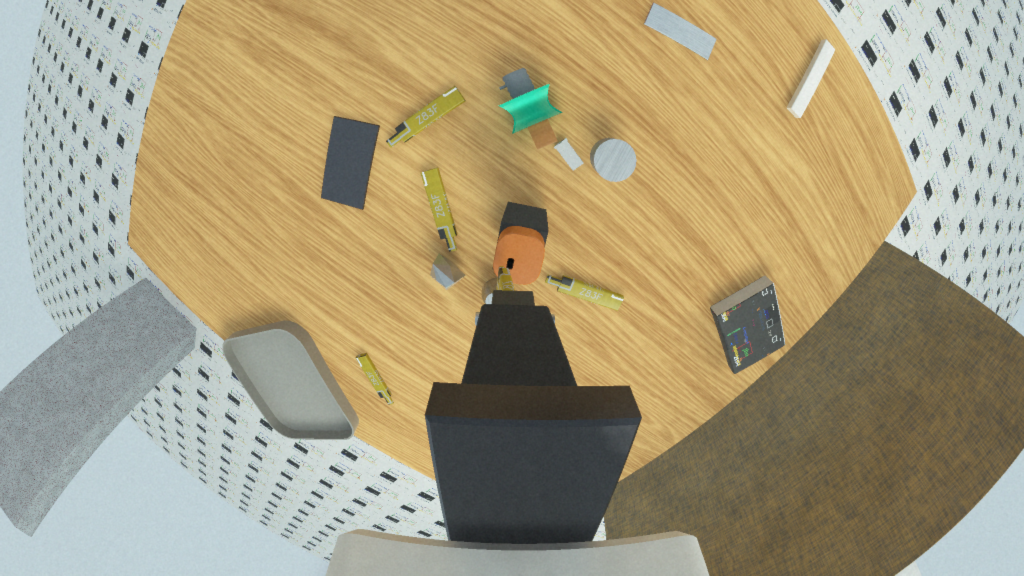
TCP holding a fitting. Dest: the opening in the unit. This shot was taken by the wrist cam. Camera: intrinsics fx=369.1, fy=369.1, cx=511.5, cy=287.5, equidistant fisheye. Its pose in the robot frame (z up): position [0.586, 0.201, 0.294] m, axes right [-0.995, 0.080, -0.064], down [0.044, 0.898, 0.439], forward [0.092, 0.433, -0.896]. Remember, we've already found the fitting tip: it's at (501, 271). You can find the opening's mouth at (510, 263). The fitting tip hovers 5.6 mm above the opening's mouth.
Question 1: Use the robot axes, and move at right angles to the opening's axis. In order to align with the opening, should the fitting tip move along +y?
no
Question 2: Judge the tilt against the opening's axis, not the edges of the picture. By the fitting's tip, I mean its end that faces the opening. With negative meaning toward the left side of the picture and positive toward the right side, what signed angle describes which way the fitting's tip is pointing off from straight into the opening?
-10°
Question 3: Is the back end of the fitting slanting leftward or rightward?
It slants rightward.
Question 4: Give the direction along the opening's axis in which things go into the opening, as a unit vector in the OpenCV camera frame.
[0.06, -0.44, 0.90]
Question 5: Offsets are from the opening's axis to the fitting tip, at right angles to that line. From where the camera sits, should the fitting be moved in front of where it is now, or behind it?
in front
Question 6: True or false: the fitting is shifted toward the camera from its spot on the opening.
False
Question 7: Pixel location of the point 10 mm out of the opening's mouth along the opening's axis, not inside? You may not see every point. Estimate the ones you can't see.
(509, 269)
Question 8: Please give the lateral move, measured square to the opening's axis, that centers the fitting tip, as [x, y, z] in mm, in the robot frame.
[-5.5, -2.6, 0.0]
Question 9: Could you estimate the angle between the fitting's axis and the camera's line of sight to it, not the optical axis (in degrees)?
23°
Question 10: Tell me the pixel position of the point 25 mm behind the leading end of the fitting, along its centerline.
(504, 288)
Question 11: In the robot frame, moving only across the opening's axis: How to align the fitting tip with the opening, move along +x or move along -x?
-x
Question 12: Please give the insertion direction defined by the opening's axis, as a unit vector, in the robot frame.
[0.00, 0.00, -1.00]
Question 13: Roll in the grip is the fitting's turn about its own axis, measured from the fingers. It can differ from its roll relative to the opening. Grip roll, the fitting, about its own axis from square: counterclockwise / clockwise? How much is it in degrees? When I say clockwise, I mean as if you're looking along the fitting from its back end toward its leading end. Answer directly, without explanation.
clockwise, 4°
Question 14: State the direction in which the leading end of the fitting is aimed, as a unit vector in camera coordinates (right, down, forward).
[-0.11, -0.42, 0.90]
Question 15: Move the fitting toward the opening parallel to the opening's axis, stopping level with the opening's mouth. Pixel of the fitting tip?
(501, 267)
